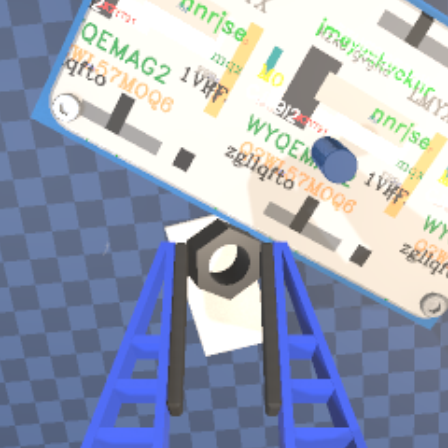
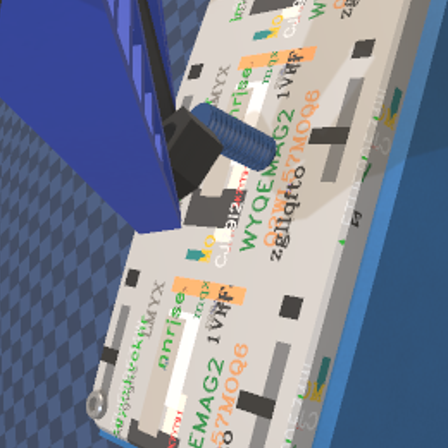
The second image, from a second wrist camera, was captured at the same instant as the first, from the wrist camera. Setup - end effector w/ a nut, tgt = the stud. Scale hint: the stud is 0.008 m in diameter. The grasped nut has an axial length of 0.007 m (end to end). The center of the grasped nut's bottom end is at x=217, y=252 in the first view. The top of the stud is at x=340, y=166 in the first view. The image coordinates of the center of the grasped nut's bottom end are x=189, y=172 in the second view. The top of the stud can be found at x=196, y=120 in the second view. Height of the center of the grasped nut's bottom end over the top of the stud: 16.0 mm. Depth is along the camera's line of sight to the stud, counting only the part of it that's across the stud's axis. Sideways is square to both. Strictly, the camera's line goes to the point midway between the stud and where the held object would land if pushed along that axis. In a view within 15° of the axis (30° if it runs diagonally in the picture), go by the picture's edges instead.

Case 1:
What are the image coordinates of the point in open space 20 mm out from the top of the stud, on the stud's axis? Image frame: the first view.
x=361, y=189
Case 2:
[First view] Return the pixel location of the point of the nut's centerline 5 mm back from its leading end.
x=226, y=261
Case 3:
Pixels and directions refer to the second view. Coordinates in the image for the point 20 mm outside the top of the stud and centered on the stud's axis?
x=112, y=78
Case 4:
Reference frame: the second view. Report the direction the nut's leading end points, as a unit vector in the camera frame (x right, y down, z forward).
[0.63, 0.47, 0.62]
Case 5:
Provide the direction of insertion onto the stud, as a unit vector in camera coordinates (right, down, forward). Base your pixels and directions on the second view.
[0.63, 0.15, 0.77]
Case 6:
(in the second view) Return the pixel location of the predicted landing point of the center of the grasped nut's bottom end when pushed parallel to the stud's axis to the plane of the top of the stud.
x=264, y=205
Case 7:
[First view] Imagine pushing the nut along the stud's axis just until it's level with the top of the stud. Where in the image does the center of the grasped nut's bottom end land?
x=218, y=228
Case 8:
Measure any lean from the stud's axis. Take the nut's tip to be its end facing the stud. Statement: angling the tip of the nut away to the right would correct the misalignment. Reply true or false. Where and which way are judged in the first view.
true
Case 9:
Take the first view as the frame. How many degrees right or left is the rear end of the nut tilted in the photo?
18.6° right.
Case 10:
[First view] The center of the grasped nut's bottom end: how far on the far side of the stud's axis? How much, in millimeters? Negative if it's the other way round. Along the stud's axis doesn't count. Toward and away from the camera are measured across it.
4
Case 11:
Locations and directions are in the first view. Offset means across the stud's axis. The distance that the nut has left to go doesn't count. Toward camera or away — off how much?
4 mm away from the camera.
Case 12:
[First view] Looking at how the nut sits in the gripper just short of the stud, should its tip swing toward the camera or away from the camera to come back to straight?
Its tip should swing 7.6° away from the camera.
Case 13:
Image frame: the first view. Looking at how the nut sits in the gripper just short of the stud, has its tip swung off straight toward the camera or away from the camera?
Its tip has swung 7.6° toward the camera.
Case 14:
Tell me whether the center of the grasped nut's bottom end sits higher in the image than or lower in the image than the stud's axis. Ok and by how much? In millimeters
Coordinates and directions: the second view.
8 mm lower
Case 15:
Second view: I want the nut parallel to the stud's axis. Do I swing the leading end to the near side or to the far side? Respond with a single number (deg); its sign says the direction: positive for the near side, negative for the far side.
-14.4
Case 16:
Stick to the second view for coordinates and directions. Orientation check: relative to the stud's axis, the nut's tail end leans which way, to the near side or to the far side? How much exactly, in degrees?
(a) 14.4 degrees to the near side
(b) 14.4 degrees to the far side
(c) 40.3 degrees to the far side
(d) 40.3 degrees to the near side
b
